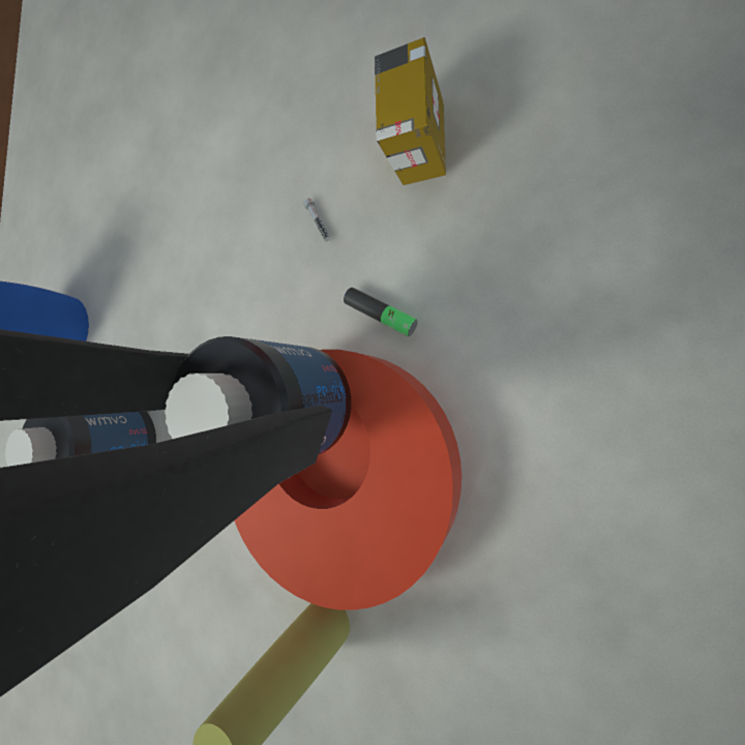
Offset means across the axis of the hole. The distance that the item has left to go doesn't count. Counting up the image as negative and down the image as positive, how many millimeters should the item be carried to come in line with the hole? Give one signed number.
+26 mm
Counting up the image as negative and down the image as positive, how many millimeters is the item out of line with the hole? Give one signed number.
-26 mm
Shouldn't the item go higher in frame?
No
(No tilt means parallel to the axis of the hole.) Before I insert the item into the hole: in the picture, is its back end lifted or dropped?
Dropped
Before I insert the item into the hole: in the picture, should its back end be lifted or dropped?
Lifted
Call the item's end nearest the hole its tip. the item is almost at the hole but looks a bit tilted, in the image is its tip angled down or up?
its tip is angled up.
